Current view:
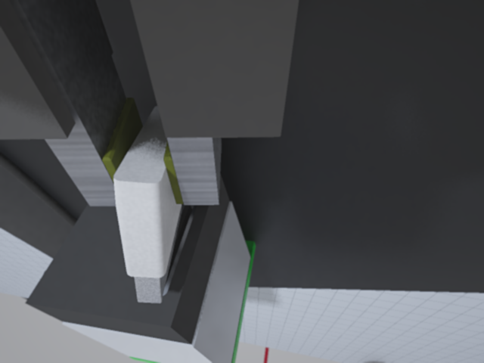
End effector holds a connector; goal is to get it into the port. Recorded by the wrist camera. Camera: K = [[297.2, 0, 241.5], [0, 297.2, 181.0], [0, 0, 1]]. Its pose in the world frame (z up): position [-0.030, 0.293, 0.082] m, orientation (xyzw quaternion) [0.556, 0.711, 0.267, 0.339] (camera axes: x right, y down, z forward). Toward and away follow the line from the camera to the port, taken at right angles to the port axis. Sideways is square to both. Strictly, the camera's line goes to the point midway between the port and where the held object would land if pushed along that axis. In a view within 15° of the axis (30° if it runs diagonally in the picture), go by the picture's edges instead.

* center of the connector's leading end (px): (163, 249)
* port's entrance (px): (173, 237)
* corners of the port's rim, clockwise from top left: (182, 194), (197, 194), (163, 292), (144, 289)
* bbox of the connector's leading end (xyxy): [137, 210, 181, 303]
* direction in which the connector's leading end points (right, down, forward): [-0.12, 0.81, 0.57]
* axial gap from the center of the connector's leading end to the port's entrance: 4.6 mm
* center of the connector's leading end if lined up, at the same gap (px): (168, 229)
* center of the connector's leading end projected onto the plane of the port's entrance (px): (168, 257)
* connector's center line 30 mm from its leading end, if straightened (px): (111, 182)
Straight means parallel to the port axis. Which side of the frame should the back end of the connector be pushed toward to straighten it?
Left
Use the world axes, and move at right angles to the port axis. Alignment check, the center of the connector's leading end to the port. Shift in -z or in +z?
-z
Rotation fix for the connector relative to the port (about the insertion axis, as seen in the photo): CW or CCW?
CW
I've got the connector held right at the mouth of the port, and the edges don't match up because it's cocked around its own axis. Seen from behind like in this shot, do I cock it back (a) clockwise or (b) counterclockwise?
a
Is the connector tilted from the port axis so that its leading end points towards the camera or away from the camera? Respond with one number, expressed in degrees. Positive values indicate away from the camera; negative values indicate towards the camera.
0
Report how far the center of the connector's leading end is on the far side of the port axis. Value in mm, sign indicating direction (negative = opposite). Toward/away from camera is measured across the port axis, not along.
-5.1
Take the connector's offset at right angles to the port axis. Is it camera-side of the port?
Yes.
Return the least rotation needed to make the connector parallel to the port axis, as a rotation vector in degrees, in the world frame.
[-5, 15, 14]
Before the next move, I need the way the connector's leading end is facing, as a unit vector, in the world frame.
[0.96, 0.08, 0.28]
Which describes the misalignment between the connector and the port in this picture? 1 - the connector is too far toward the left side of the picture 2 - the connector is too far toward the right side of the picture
1
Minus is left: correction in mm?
4.6 mm
